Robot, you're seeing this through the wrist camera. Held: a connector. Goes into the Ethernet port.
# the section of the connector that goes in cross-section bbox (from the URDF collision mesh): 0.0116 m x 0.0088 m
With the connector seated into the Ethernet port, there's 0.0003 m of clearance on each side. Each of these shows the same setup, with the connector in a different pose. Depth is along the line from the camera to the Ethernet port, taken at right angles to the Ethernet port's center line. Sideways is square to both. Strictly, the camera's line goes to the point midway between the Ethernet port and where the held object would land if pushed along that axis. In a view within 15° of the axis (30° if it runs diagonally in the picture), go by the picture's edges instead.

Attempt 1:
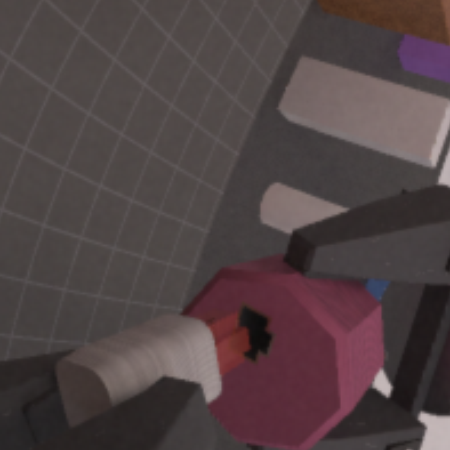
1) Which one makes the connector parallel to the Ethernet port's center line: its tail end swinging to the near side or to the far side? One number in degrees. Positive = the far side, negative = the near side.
-9
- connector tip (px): (229, 334)
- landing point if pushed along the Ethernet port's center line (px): (251, 323)

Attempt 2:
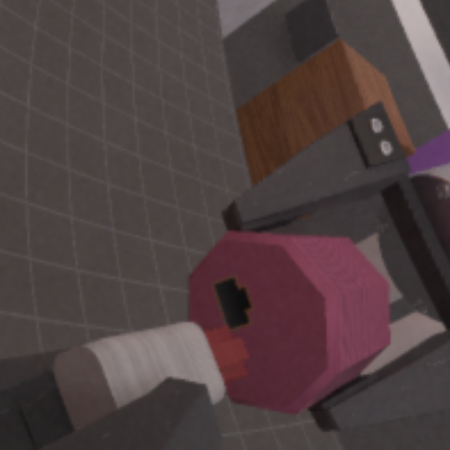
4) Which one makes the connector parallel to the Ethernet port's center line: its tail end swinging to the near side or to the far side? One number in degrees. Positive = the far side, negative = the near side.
1
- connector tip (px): (227, 352)
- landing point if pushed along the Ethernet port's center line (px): (266, 341)

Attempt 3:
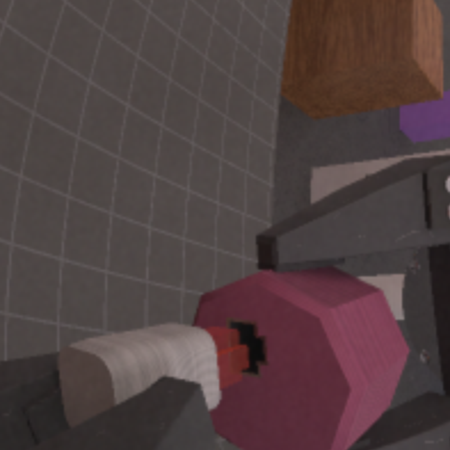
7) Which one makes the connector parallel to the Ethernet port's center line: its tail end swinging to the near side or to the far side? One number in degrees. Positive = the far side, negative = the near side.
0
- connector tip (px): (228, 353)
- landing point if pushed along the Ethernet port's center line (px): (243, 347)

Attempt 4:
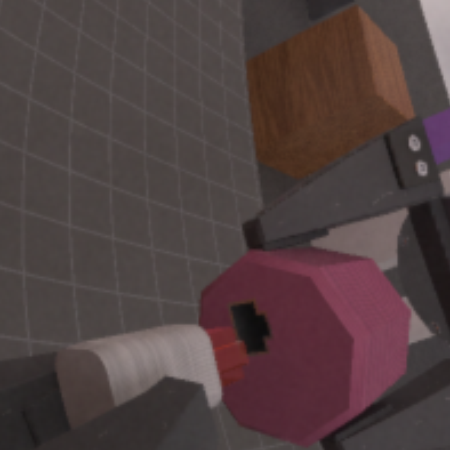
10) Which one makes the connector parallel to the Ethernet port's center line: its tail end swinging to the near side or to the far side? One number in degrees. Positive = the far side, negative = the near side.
0
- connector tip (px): (227, 352)
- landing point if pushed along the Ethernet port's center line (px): (252, 344)

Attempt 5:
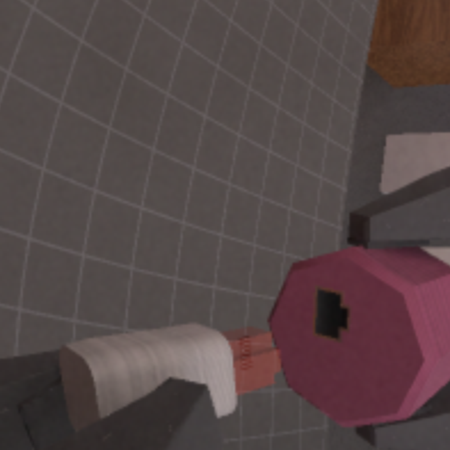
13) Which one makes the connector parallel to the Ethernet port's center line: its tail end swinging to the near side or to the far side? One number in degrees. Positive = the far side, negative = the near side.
-9
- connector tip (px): (263, 354)
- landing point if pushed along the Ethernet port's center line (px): (327, 331)

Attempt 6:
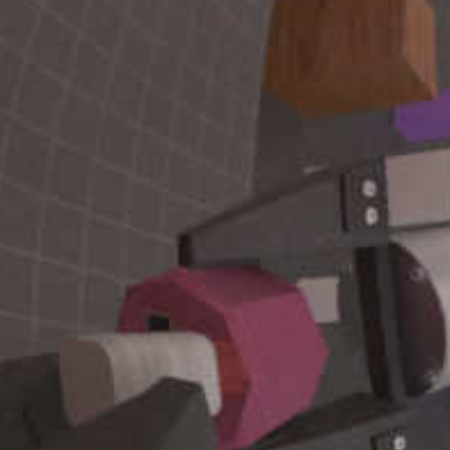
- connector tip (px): (228, 367)
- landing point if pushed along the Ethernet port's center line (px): (240, 362)

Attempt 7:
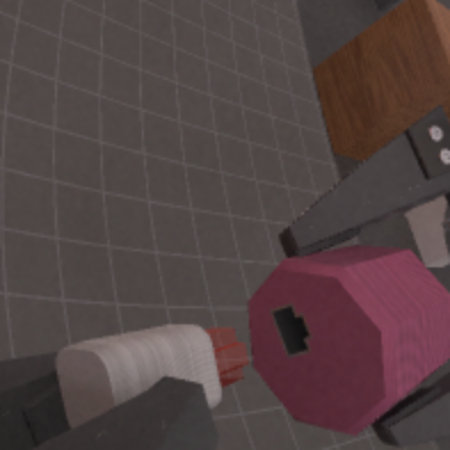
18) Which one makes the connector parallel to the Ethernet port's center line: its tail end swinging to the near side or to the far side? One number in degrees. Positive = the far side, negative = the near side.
11
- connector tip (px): (227, 352)
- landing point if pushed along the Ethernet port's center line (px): (294, 328)

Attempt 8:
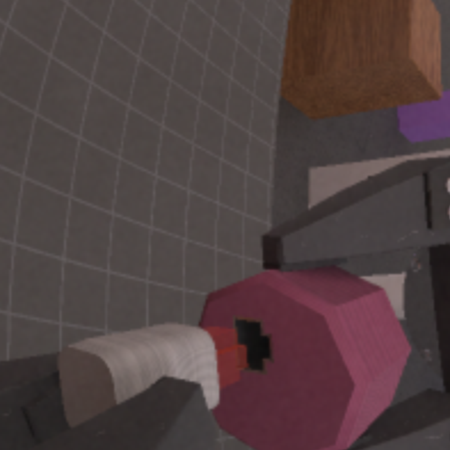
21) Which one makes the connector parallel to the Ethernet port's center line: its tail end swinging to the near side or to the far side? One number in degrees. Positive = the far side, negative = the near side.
0
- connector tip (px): (226, 352)
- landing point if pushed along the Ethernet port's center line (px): (249, 344)
